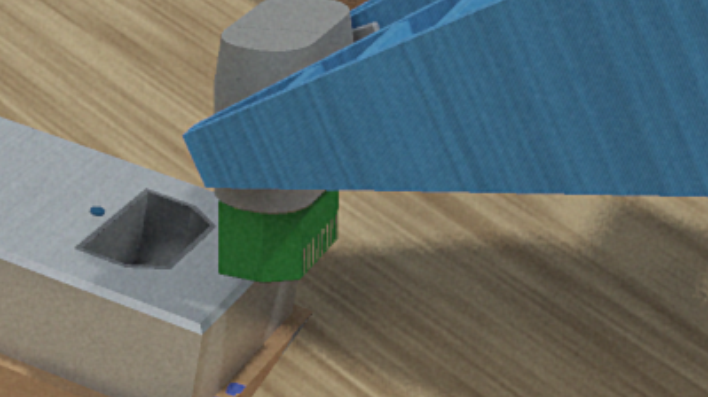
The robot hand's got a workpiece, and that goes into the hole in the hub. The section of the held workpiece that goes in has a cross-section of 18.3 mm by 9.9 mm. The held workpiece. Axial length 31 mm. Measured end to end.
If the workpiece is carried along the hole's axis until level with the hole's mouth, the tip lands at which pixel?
x=278, y=276
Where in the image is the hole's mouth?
x=152, y=232
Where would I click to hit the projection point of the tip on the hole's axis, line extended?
x=155, y=209
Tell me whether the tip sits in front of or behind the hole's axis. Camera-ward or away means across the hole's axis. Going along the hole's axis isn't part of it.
In front
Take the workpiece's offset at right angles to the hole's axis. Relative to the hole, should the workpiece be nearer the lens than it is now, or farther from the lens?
Farther
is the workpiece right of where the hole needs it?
yes
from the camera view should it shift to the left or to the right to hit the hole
to the left
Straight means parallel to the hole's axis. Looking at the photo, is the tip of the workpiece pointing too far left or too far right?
It's pointing too far right.
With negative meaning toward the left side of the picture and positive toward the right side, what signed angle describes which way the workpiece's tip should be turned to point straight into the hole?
-8°
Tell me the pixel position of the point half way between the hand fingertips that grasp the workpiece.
x=249, y=113
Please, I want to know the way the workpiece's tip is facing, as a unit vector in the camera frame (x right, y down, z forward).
[0.00, 0.94, 0.34]
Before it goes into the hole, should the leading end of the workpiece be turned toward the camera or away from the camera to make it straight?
away
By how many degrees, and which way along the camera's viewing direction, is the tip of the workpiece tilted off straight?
4° toward the camera
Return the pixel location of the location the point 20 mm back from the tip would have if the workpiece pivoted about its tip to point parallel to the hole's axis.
x=308, y=113
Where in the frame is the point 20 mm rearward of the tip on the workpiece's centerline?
x=285, y=106
